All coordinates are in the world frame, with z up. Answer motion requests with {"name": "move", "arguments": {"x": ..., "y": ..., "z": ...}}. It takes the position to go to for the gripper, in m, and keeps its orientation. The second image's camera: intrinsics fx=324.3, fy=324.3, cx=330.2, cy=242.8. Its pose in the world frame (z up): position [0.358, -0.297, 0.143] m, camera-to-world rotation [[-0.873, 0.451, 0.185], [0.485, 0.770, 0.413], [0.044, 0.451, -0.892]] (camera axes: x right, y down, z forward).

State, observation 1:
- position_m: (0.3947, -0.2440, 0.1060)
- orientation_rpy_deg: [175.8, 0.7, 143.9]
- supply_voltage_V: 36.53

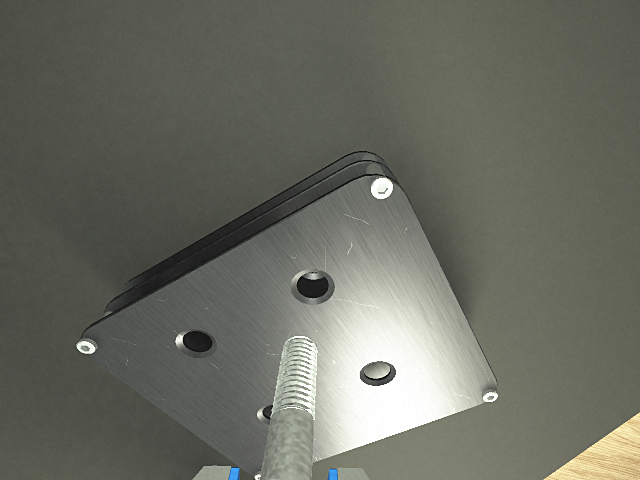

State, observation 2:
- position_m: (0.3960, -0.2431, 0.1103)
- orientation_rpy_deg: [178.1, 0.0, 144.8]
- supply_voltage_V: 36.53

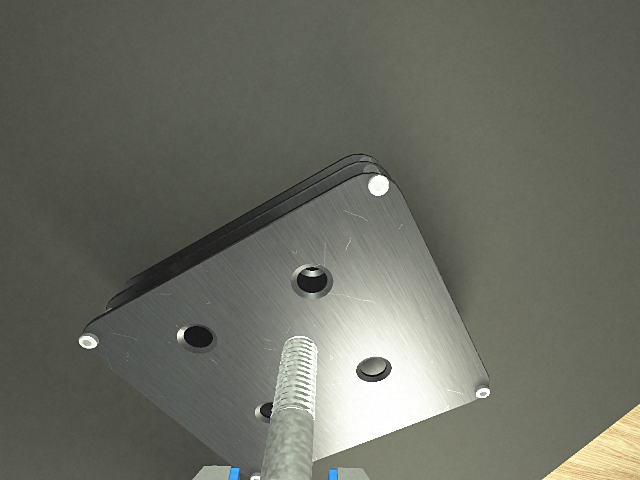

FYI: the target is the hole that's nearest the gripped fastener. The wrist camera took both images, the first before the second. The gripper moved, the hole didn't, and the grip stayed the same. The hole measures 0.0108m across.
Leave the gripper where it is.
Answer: {"name": "move", "arguments": {"x": 0.3960, "y": -0.2431, "z": 0.1103}}

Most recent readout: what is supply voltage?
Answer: 36.53 V
